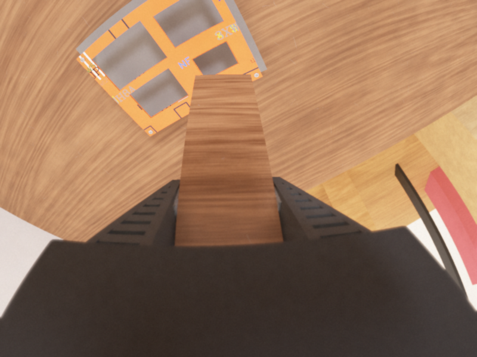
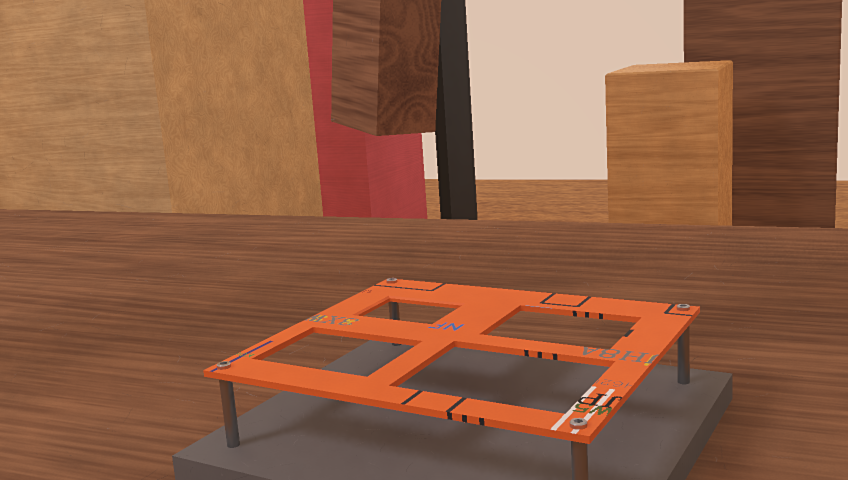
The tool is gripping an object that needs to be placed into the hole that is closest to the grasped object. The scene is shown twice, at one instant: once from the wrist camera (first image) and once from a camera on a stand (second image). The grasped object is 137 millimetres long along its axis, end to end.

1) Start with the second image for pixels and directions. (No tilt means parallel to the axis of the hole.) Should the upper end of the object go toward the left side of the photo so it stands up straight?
Yes
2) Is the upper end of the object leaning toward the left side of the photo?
No
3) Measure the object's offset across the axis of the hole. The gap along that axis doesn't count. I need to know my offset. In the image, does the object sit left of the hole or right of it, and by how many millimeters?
Left of it, 5.7 mm
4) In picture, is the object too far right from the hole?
No
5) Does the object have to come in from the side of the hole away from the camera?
No
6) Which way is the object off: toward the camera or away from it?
Toward the camera, 5.8 mm.
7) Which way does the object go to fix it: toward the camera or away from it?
Away from the camera, 5.8 mm.
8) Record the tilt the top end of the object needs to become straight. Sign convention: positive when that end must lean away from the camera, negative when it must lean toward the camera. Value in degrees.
3°
